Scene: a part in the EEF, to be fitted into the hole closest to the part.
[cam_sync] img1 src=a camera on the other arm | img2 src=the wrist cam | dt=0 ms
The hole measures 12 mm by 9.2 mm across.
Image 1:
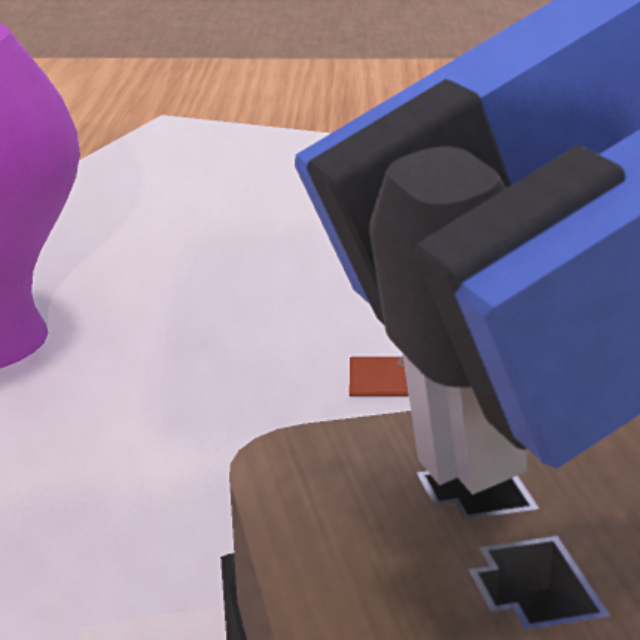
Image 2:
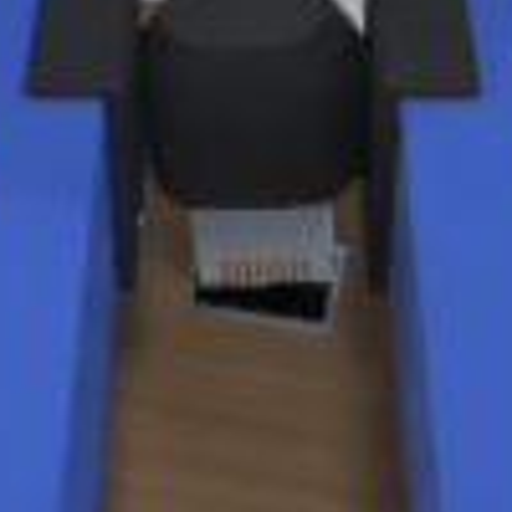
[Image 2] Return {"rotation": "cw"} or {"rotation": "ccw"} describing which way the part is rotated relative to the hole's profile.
{"rotation": "ccw"}
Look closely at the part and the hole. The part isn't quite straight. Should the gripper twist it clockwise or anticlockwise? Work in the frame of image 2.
clockwise
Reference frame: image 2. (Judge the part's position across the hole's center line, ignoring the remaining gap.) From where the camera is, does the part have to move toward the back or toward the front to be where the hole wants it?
front
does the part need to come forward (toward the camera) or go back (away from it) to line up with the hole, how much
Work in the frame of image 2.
forward, 1.0 mm
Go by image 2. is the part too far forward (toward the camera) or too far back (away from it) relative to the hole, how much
too far back, 1.0 mm
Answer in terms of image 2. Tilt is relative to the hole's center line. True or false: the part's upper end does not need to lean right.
false
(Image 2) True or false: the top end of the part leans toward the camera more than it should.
False
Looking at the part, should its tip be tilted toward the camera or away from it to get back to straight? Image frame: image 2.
away
